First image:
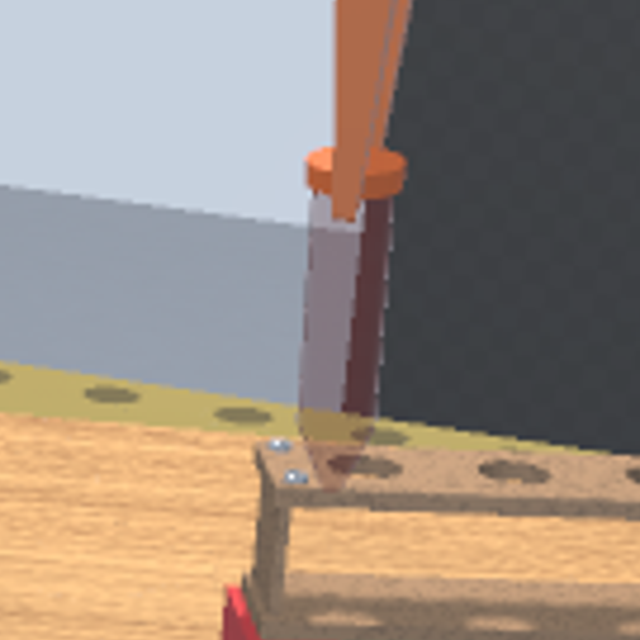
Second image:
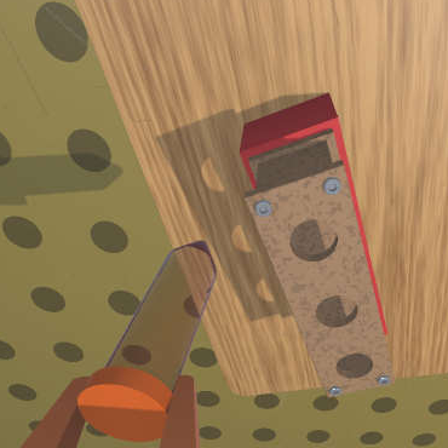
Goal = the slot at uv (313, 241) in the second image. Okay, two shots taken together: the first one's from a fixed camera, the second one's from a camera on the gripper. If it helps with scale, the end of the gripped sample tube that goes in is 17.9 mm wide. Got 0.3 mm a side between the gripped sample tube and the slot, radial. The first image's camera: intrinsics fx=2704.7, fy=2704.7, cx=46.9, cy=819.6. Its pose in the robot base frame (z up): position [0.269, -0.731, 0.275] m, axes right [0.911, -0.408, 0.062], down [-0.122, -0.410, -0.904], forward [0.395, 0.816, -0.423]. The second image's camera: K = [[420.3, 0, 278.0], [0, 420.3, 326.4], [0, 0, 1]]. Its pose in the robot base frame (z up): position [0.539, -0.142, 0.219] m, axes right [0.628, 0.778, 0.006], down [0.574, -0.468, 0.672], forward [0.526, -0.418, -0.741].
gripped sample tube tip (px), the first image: (331, 489)
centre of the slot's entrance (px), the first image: (364, 466)
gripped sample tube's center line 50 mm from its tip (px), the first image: (346, 281)
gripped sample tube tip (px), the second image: (201, 245)
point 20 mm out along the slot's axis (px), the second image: (317, 271)
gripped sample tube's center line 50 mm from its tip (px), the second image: (160, 335)
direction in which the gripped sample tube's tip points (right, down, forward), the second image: [0.10, -0.65, 0.75]
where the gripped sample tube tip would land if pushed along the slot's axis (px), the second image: (203, 236)
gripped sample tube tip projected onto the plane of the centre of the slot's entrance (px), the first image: (328, 515)

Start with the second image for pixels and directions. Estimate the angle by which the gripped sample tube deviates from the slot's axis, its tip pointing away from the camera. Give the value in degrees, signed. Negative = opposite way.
1

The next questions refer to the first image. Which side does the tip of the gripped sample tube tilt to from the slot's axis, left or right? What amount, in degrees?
right, 2°

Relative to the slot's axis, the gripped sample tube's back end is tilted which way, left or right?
left
